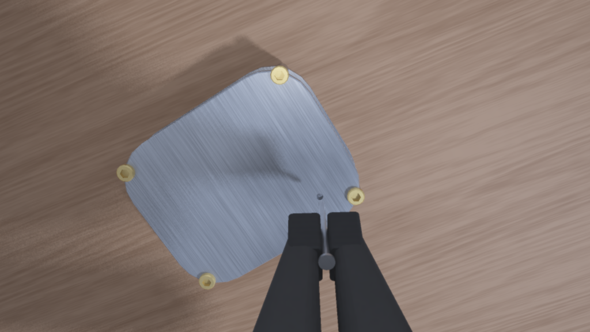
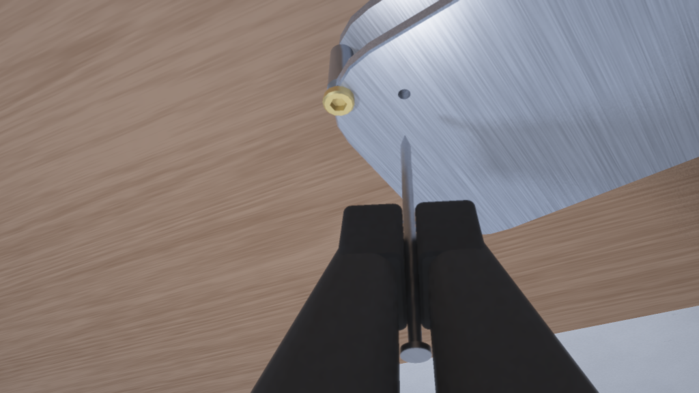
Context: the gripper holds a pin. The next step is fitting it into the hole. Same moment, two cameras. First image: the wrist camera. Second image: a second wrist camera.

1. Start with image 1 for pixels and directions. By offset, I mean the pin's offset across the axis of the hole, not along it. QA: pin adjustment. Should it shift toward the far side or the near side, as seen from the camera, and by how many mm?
Far side, 2.2 mm
